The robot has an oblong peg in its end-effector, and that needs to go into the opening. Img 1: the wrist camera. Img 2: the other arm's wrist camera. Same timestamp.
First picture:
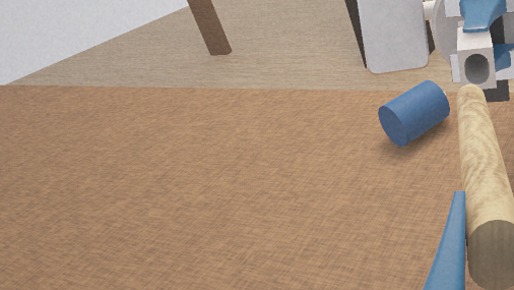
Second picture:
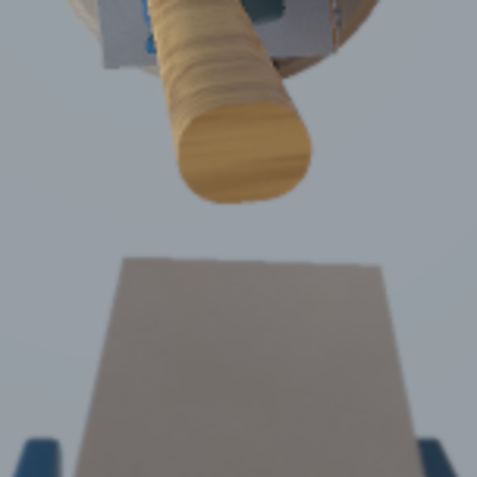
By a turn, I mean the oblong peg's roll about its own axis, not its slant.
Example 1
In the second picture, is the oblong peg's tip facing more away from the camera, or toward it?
Toward
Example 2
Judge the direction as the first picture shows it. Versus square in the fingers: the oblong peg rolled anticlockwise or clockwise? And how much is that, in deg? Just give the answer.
0°
